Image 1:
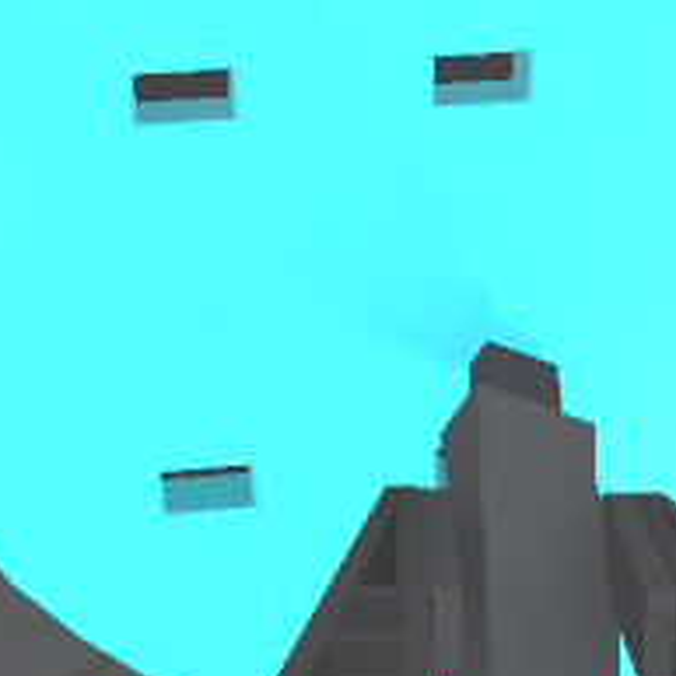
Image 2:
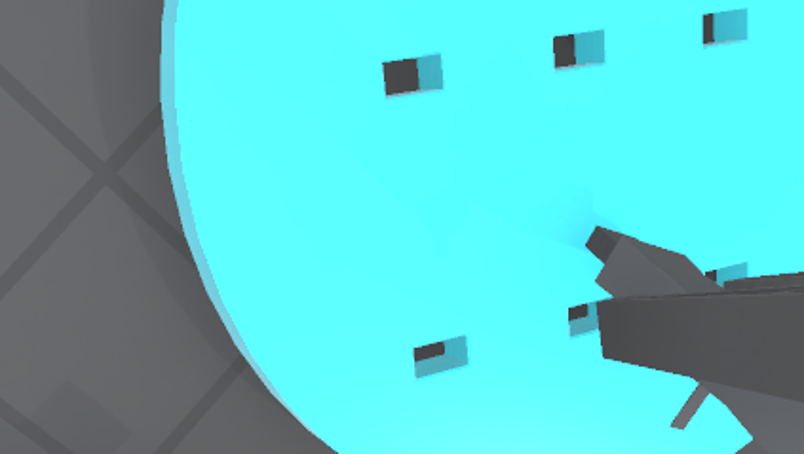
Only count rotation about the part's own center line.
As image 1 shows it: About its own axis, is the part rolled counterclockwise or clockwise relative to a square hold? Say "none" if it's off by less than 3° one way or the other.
clockwise

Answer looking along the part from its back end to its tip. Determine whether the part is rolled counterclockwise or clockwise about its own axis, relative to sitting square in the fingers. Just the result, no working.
clockwise

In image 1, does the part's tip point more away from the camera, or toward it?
away

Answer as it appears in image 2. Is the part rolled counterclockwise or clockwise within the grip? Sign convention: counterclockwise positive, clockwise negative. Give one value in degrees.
-24
